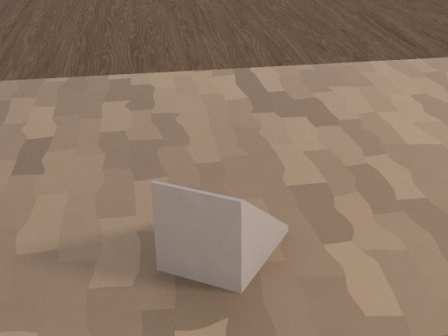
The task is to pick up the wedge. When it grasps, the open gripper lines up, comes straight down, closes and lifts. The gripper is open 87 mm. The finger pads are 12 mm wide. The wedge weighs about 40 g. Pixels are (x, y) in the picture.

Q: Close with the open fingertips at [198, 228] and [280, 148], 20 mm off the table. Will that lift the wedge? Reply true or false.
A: false
